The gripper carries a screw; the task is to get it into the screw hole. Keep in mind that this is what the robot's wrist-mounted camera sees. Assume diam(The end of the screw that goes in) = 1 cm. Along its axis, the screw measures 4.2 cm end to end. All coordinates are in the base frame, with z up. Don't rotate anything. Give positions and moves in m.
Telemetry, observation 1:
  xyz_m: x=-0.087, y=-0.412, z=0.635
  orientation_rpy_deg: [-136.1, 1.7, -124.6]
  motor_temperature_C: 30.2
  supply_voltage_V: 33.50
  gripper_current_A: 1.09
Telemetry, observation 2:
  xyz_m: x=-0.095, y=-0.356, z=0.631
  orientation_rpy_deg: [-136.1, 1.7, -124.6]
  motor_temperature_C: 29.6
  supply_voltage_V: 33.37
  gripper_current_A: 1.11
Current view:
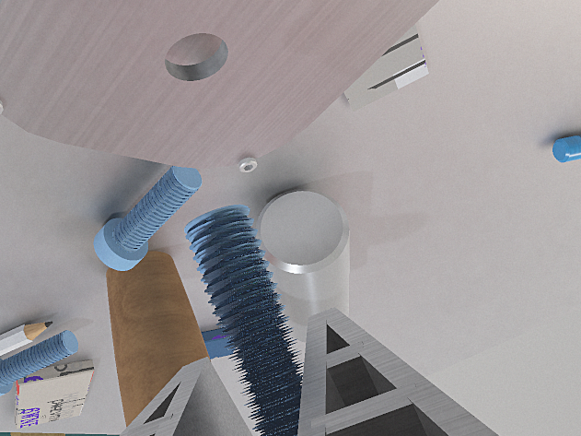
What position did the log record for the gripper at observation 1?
x=-0.087, y=-0.412, z=0.635
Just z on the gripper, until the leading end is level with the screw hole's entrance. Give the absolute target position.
x=-0.095, y=-0.356, z=0.598
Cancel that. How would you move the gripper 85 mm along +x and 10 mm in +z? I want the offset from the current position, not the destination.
x=0.085, y=0.000, z=0.010
